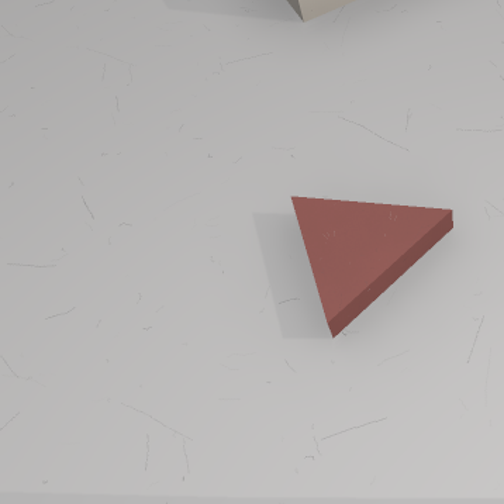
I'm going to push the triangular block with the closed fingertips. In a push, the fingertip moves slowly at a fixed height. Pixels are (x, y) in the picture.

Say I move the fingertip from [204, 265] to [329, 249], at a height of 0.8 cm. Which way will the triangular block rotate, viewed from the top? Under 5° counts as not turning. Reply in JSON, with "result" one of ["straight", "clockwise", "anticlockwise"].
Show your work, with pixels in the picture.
In the picture, it goes mostly right.
The center of mass is at [359, 248].
The push's line passes through the center of mass.
Pushing right, through the center of mass, slides it with almost no turn.
Answer: {"result": "straight"}
